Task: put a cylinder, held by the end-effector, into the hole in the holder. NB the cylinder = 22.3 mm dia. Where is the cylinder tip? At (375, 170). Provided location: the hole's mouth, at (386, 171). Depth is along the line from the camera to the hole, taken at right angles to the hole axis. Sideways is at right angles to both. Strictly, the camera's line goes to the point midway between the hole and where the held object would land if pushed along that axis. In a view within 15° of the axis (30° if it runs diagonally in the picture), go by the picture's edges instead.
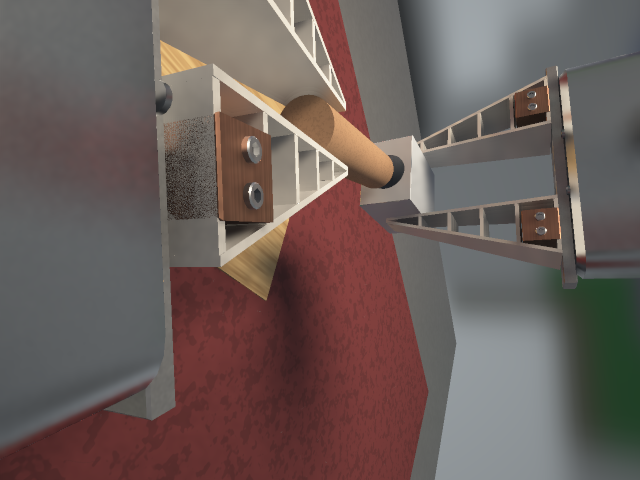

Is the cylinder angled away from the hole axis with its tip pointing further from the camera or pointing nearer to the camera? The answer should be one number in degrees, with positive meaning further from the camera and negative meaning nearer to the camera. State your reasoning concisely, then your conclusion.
If it were straight, the cylinder would be seen about 36° from end-on
It's seen about 16° from end-on
Its rear end leans 36 - 16 = 20° nearer to the camera, so its tip points further from the camera
Answer: 20
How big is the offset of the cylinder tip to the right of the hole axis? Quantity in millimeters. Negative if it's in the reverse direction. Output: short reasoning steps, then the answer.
Tip at (375, 170), hole at (386, 171)
Gap along the axis ≈ 8.5 mm
Pushed straight in, it lands at (380, 176)
Its miss has a component of 7.7 px to the left
Scale that way ≈ 1.66 px/mm
Offset = 7.7 / 1.66 = 4.6 mm
Answer: -4.6
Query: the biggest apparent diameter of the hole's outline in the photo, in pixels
38 px
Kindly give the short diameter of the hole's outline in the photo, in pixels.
30 px
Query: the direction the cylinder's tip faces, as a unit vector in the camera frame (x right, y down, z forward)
[0.38, -0.04, 0.92]
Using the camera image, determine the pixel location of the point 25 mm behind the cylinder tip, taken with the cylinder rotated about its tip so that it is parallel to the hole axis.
(358, 149)
